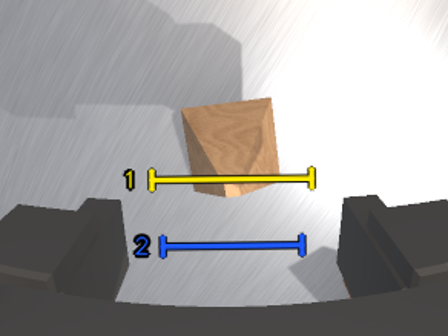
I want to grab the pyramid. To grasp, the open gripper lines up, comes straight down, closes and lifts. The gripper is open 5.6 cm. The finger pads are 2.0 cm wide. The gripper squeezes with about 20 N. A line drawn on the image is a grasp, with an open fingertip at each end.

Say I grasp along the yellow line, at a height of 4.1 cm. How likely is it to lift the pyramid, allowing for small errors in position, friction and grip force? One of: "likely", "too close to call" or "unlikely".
likely
